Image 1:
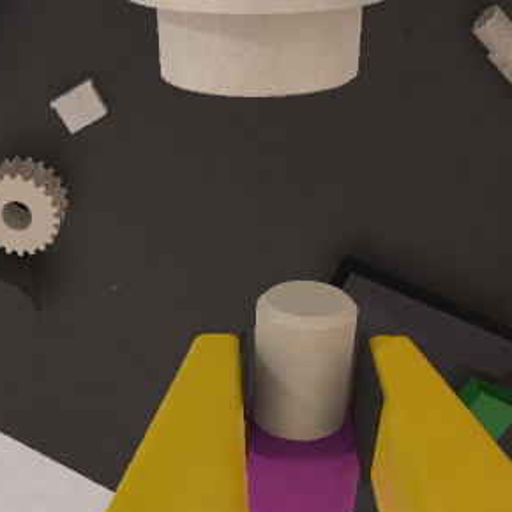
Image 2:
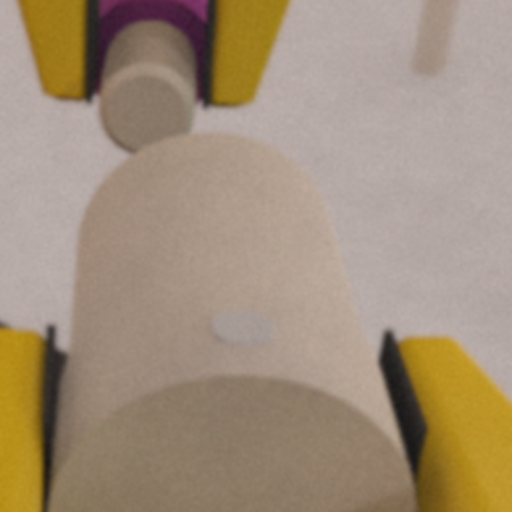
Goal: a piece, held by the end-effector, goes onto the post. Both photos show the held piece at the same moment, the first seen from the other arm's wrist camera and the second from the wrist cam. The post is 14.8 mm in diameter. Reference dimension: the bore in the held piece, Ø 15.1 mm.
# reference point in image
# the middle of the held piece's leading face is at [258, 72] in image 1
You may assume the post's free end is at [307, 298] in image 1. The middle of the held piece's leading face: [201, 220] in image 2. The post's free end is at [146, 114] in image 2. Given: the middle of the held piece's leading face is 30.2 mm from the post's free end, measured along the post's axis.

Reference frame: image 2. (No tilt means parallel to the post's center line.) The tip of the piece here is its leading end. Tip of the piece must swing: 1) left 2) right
2

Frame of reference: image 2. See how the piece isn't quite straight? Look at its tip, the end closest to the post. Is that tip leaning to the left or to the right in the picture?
Left

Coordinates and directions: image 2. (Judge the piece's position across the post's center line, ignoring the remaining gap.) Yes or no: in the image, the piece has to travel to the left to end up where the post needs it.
Yes

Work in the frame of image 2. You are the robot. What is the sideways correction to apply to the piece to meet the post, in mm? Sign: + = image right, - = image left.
-8.3 mm

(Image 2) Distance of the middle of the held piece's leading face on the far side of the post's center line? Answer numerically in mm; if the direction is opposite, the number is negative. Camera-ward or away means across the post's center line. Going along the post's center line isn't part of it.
1.9

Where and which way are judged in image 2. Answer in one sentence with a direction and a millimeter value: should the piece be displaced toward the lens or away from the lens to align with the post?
It should be displaced 1.9 mm toward the lens.
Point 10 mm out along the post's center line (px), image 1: [313, 232]
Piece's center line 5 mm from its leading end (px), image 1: [259, 29]
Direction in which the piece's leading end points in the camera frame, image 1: [0.01, 0.81, 0.58]
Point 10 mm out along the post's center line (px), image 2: [144, 141]
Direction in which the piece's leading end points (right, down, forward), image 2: [0.01, -0.60, 0.80]
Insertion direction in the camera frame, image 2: [0.05, -0.61, 0.79]
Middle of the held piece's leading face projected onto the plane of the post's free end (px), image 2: [200, 128]
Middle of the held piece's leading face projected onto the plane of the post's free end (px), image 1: [249, 292]

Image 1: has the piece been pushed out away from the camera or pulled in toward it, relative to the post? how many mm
pushed out away from the camera, 1.0 mm

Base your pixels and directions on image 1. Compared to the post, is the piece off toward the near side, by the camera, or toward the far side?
Toward the far side, 1.0 mm.
